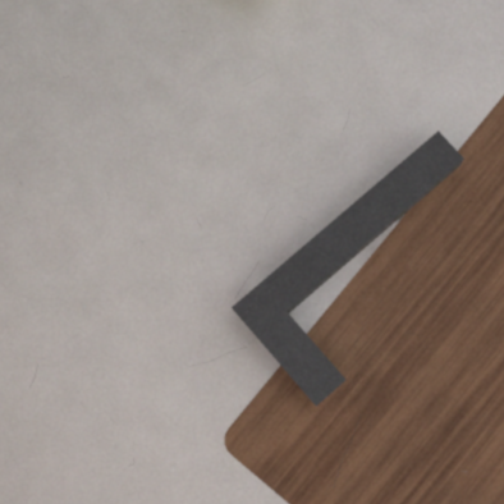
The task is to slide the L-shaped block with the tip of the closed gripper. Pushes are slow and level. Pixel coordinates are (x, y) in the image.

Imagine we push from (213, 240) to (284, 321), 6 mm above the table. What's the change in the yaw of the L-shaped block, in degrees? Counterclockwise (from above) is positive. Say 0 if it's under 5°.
19
